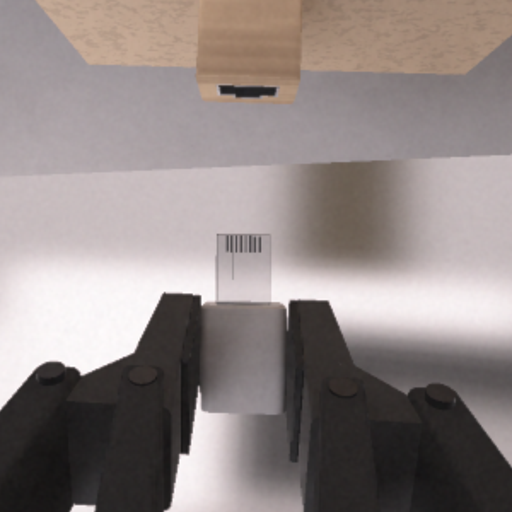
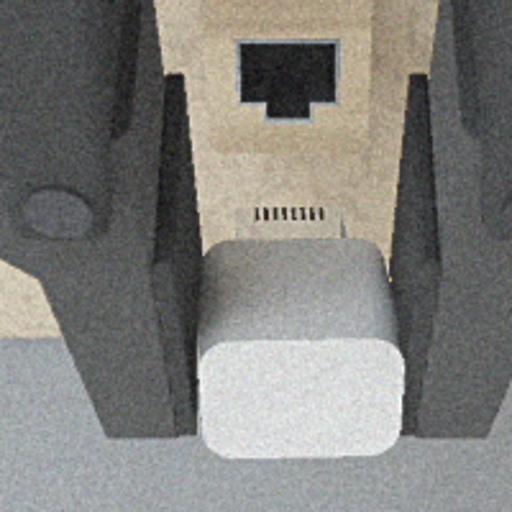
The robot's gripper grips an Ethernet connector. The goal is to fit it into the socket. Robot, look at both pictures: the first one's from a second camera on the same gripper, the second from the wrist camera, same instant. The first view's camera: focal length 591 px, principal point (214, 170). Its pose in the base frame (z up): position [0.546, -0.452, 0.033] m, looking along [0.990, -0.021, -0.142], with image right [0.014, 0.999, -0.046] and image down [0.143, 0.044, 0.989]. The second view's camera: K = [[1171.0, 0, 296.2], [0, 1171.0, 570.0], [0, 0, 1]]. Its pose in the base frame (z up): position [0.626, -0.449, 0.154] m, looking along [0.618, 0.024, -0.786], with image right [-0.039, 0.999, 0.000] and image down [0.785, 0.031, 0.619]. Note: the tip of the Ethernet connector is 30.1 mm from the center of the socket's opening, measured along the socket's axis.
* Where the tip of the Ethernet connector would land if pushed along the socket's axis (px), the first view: (248, 101)
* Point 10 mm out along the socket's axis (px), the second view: (287, 96)
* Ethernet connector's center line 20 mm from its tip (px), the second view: (295, 315)
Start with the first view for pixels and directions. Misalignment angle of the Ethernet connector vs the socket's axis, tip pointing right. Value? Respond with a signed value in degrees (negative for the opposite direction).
-2
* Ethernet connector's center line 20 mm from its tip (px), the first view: (243, 327)
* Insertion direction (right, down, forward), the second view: [0.00, -0.62, 0.79]
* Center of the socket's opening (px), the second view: (287, 72)
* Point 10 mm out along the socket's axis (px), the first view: (245, 136)
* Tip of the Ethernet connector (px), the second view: (288, 235)
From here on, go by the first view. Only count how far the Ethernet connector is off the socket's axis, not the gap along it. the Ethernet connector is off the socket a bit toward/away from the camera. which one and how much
away, 9.0 mm
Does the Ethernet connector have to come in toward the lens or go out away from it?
in
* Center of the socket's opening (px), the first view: (247, 90)
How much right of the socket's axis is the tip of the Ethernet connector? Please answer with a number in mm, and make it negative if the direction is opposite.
0.3
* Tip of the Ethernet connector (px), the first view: (243, 234)
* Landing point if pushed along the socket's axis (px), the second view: (289, 144)
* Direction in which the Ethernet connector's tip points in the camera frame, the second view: [-0.04, -0.62, 0.78]
